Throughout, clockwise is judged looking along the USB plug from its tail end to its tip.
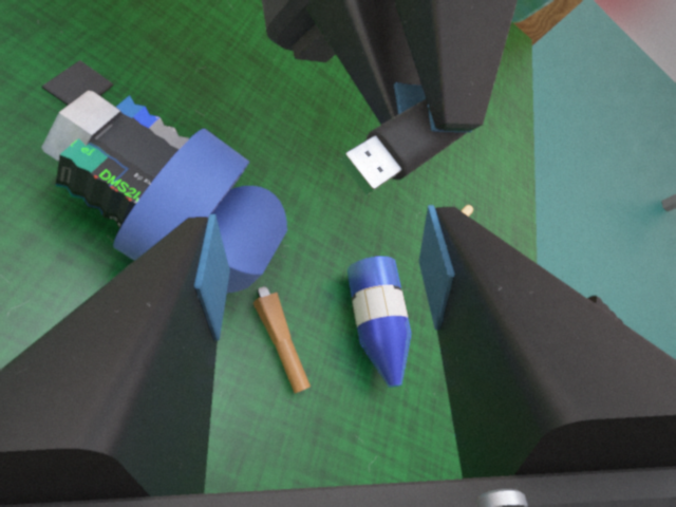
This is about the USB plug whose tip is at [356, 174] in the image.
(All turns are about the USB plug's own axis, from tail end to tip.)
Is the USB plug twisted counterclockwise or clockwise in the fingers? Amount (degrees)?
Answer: 16° clockwise
